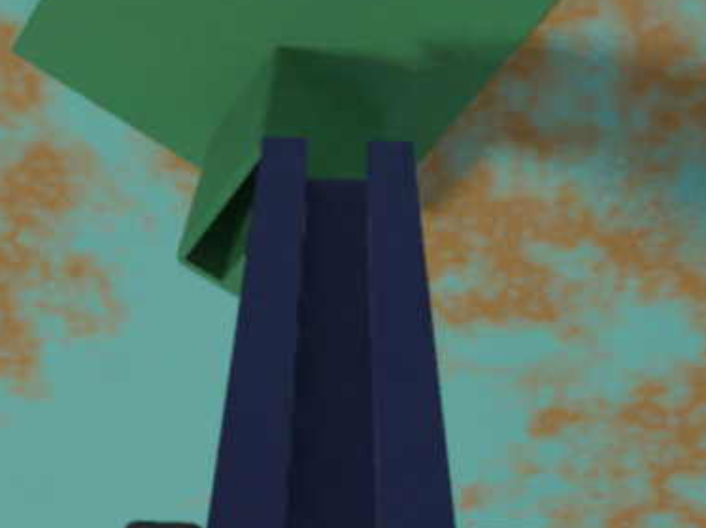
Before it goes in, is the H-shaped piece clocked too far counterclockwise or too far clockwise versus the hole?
counterclockwise

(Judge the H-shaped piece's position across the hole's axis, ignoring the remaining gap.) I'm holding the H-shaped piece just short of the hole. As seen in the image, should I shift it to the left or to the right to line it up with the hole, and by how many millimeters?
To the left, 8 mm

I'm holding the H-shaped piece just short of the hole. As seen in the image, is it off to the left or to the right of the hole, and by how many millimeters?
To the right, 8 mm

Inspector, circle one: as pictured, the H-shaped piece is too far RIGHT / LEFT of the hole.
Right

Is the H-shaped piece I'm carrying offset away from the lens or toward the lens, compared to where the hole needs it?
It's offset toward the lens.
